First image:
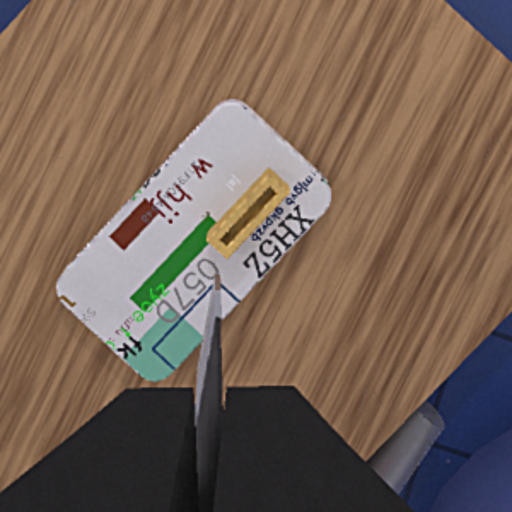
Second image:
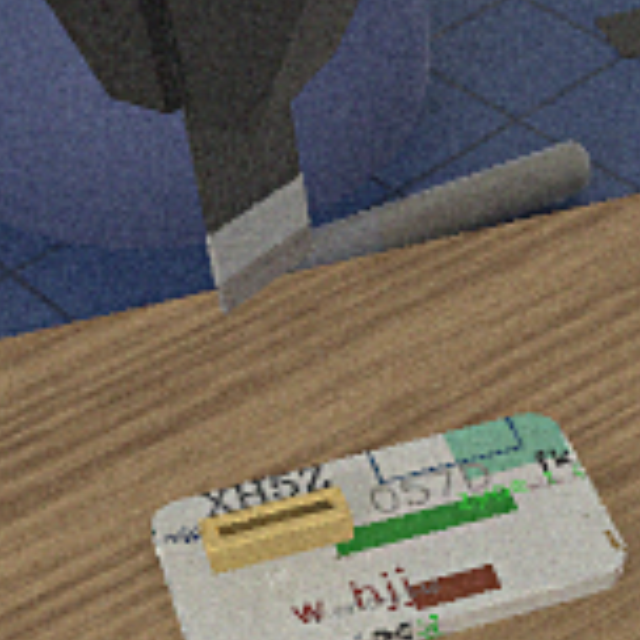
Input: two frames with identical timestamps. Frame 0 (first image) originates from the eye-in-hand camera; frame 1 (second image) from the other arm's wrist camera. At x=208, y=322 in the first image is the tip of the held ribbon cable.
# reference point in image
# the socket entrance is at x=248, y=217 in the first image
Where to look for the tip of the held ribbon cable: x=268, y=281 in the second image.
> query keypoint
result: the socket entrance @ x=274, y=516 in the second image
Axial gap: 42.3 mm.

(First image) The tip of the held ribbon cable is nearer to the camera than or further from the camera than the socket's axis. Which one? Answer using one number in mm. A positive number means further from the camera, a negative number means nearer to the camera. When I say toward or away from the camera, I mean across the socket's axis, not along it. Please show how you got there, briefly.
The first image: tip at x=208, y=322, socket at x=248, y=217
The second image: tip at x=268, y=281, socket at x=274, y=516
Let g be the gap along the axis, d the offset away from the first image's camera, and s the offset to the right in the first image
s ≈ -5.0 mm
In the first image it looks 14.7 mm out along the axis: 0.37 g + 0.93 d + 0.05 s = 14.7
In the second image it looks 26.7 mm out along the axis: 0.7 g + 0.52 d + 0.49 s = 26.7
Solving: g = 42.2 mm, d = -0.7 mm
Answer: -0.7

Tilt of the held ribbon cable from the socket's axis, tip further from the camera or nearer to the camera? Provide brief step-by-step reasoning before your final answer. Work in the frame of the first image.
If it were straight, the held ribbon cable would be seen about 31° from end-on
It's seen about 33° from end-on
Its rear end leans 33 - 31 = 2° further from the camera, so its tip points nearer to the camera
Answer: nearer

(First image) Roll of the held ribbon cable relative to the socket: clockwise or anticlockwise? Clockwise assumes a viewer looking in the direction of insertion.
anticlockwise

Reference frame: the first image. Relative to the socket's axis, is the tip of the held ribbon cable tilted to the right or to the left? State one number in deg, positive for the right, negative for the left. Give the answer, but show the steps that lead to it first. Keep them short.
Tip at x=208, y=322
20 mm back along its center line: x=208, y=435
If it were straight, that would be at x=192, y=426
The difference has a component of 16.2 px to the right
At about 8.95 px/mm, that's 16.2 / 8.95 = 1.8 mm
Its rear end leans asin(1.8 / 20) = 5° that way, so its tip points to the left
Answer: -5

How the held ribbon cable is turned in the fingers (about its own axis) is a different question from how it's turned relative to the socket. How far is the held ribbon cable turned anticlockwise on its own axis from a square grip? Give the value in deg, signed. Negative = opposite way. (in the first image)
-12
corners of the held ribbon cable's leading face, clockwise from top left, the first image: x=214, y=273, x=220, y=274, x=202, y=371, x=196, y=370
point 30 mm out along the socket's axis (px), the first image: x=244, y=288
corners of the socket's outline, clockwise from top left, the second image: x=216, y=525, x=328, y=496, x=333, y=507, x=220, y=535
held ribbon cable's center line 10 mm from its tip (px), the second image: x=254, y=203
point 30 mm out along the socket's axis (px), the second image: x=250, y=345
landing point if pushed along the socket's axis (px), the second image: x=300, y=534
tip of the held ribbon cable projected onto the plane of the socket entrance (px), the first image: x=225, y=211

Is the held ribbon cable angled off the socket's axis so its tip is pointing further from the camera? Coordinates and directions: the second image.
no

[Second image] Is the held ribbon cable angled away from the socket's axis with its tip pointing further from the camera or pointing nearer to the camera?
nearer

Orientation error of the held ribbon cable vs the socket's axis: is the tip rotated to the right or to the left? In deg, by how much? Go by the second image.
2° right

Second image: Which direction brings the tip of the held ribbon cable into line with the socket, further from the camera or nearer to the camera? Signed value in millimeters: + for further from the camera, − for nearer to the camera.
+4.0

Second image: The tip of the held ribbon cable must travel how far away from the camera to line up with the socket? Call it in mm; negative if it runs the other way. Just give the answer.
+4.0
